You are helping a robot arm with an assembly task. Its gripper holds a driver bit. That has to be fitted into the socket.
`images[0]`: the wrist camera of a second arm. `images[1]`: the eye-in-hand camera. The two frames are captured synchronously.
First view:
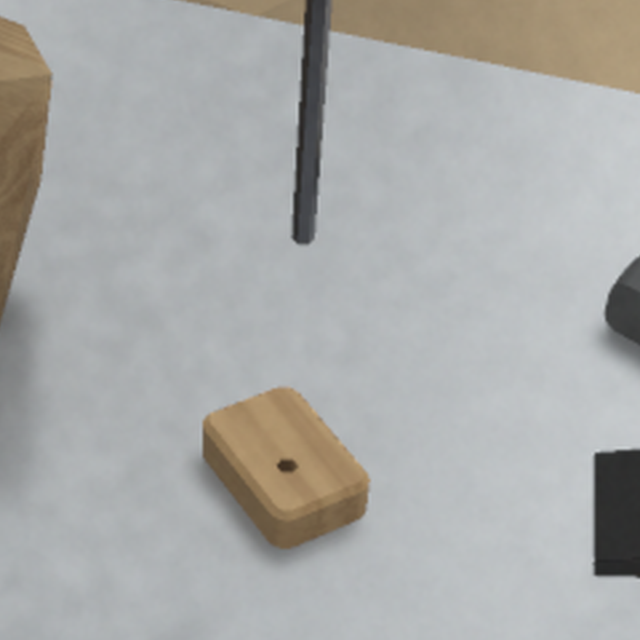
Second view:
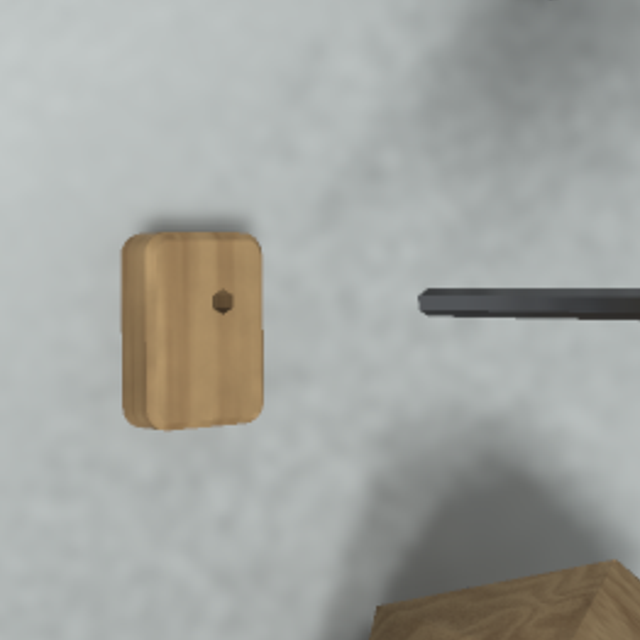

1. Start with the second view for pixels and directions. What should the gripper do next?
It's lined up and straight, so push it straight in.
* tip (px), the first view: (303, 239)
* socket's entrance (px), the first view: (287, 465)
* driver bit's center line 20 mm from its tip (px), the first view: (311, 103)
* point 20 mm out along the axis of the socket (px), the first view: (294, 364)
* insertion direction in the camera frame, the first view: [-0.05, 0.63, 0.78]
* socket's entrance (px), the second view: (222, 301)
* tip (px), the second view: (426, 302)
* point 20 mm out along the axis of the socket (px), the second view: (312, 302)
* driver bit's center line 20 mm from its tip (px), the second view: (553, 303)
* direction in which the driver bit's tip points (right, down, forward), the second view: [-0.70, 0.02, 0.71]
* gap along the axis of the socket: 42 mm
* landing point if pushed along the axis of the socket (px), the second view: (223, 301)
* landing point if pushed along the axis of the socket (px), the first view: (287, 466)
